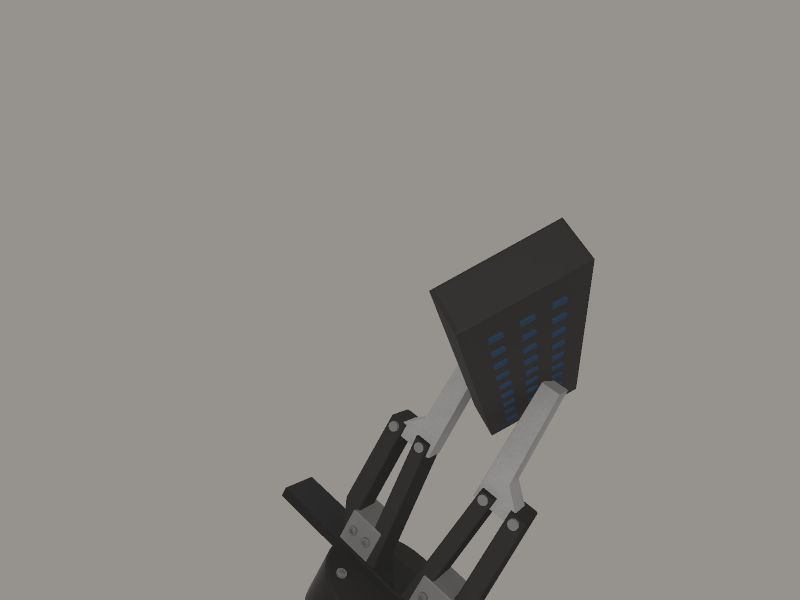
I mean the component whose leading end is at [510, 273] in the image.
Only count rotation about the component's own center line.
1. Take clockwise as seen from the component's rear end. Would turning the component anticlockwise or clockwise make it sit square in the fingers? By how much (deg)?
Clockwise, 23°

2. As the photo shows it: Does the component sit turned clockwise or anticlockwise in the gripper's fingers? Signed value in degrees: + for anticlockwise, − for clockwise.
-23

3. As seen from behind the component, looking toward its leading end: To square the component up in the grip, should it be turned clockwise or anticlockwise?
Clockwise

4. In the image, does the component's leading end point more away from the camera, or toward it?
Toward

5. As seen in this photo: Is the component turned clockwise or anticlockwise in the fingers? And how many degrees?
Clockwise, 23°
